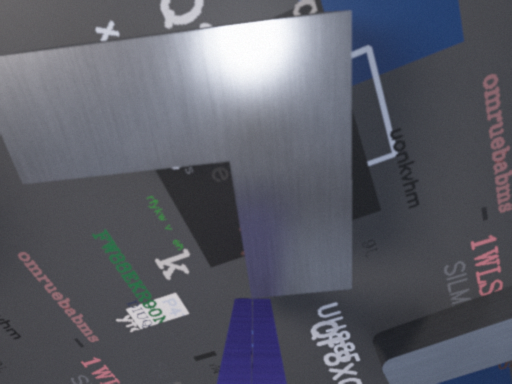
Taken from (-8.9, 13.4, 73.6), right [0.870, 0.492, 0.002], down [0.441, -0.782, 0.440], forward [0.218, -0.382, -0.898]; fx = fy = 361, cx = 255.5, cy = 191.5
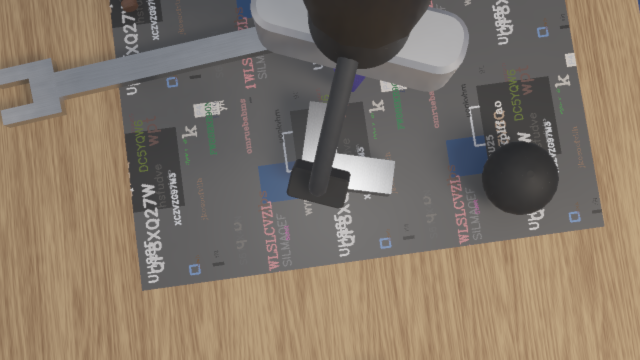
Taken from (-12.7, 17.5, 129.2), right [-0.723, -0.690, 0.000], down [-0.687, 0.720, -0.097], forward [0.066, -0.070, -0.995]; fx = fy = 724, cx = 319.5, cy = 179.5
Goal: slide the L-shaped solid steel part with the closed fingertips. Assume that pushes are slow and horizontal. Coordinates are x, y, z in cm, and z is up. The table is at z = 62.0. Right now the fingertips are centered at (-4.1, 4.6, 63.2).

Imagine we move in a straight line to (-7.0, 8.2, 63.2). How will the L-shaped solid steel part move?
It slides along with almost no turn.
